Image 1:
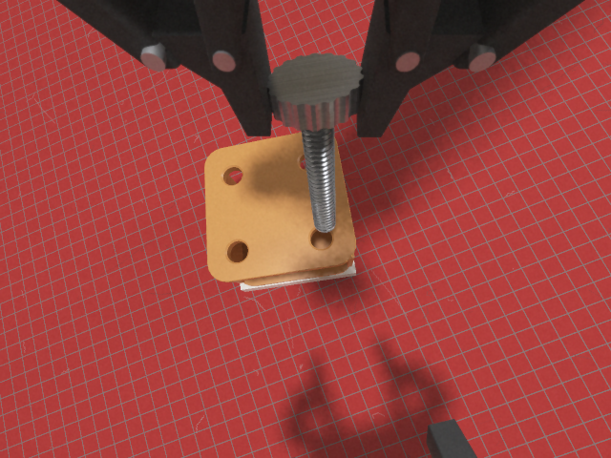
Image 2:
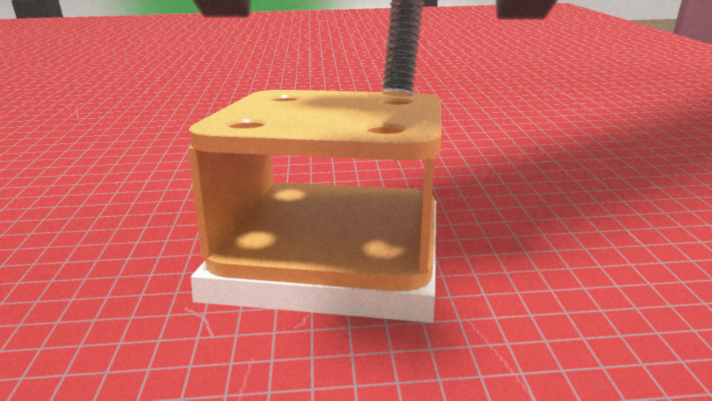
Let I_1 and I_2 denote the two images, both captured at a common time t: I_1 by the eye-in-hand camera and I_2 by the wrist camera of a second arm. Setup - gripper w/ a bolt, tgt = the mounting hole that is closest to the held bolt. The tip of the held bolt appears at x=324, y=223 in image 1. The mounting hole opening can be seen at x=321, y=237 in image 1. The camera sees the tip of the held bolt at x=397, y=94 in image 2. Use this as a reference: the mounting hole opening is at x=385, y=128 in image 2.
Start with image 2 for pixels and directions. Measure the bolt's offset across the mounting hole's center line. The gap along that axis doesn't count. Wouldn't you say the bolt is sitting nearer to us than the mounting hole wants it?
No
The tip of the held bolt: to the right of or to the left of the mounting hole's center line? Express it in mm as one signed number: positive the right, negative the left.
3.9
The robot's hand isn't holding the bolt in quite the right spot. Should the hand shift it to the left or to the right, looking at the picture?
It should shift it to the left.
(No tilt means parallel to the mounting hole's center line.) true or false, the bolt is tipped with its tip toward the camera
true
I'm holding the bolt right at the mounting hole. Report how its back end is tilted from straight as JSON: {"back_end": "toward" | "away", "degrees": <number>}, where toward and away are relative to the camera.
{"back_end": "away", "degrees": 17}
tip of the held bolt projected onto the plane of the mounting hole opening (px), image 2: x=396, y=125
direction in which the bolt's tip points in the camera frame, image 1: [0.10, 0.54, 0.84]
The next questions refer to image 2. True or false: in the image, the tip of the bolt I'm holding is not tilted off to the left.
False
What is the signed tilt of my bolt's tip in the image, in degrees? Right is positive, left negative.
-5°
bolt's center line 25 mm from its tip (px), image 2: x=405, y=21
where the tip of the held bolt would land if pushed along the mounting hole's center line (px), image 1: x=325, y=229
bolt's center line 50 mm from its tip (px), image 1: x=319, y=151
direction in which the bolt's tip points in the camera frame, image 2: [-0.10, 0.99, 0.09]
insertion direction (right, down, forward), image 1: [0.13, 0.26, 0.96]
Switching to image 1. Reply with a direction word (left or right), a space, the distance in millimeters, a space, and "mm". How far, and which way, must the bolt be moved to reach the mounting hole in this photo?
left 3.0 mm
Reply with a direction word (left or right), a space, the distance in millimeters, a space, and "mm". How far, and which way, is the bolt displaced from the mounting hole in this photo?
right 3.0 mm
